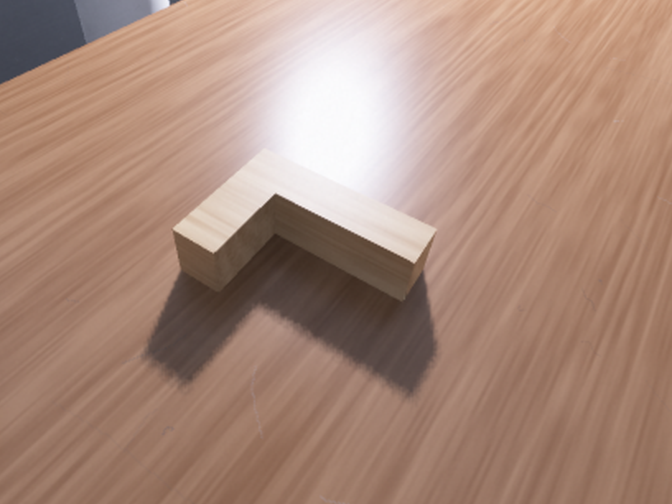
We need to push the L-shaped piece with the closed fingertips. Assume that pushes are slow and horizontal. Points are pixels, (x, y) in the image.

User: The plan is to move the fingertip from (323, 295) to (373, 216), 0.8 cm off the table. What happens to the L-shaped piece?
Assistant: It slides, and turns counterclockwise by about 40° (seen from above).
